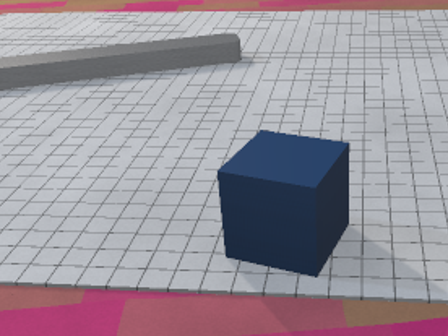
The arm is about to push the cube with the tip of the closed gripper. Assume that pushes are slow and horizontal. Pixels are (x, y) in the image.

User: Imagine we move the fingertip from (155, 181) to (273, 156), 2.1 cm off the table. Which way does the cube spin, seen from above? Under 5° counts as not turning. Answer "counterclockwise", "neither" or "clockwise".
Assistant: clockwise
